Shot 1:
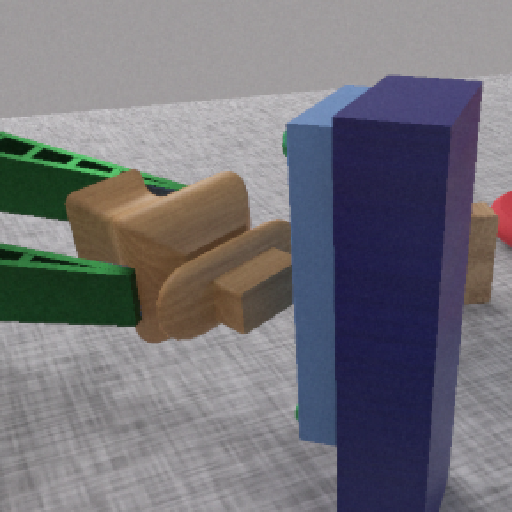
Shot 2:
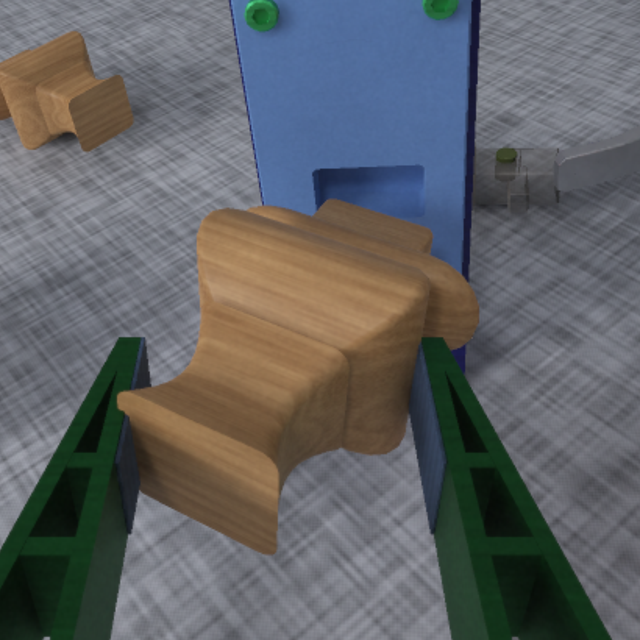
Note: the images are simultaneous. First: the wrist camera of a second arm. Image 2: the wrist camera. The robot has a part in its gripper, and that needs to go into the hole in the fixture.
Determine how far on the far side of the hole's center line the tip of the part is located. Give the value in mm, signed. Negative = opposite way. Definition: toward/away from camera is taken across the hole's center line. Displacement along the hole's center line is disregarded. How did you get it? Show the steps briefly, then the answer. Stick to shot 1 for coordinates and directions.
Shot 1: tip at [272, 296], hole at [319, 291]
Shot 2: tip at [377, 238], hole at [369, 193]
Let g be the gap along the axis, d the offset away from shot 1's camera, and s the offset downward in shot 1
s ≈ 2.8 mm
In shot 1 it looks 11.9 mm out along the axis: 0.96 g - 0.29 d = 11.9
In shot 2 it looks 1.9 mm across the axis (right is positive): -0.86 d + 0.51 s = 1.9
Solving: g = 12.2 mm, d = -0.5 mm
Answer: -0.5
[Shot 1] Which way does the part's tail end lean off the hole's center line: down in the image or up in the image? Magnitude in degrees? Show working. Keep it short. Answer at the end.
Tip at [272, 296]
50 mm back along its center line: [145, 235]
If it were straight, that would be at [99, 274]
The difference has a component of 45.9 px up in the image
At about 3.57 px/mm, that's 45.9 / 3.57 = 12.9 mm
Its tail end leans asin(12.9 / 50) = 15° that way, so its tip points down in the image
Answer: 15 degrees up
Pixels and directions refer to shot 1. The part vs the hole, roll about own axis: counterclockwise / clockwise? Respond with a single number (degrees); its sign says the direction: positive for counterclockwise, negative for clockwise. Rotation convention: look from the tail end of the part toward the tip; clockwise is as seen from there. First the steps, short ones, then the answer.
Across its tip, its midline runs from [271, 276] to [274, 316]
Matched to the hole, that would run from [273, 275] to [272, 317]
So it's rolled about 7° clockwise
Answer: -7
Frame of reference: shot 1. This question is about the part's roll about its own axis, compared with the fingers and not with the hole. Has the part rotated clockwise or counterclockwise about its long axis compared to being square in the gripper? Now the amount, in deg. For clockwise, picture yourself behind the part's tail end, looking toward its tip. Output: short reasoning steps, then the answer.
Across its tip, its midline runs from [271, 276] to [274, 316]
Square in the fingers, that would run from [271, 276] to [273, 316]
So it's rolled about 1° clockwise
Answer: 1 degree clockwise
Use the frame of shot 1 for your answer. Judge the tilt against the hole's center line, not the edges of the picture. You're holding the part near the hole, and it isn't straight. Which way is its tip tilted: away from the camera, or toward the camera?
toward
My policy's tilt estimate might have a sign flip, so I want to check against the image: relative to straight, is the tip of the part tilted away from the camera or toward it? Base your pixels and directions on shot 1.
The tip is tilted toward the camera.
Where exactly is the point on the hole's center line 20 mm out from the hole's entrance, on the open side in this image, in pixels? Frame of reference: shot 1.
[246, 282]
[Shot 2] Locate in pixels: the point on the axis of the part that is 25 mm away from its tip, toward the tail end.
[322, 311]
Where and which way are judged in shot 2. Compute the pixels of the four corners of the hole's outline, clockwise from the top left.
[311, 169], [425, 164], [425, 217], [317, 220]
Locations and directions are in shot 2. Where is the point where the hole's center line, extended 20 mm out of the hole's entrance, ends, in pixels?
[367, 255]
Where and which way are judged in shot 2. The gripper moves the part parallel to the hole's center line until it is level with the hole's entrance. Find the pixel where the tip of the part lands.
[378, 201]
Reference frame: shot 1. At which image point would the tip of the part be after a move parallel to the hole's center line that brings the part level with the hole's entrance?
[317, 302]
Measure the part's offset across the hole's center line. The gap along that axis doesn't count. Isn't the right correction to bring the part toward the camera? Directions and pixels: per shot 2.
Yes
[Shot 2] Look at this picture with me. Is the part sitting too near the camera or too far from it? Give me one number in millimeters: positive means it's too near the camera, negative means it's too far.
-2.1 mm
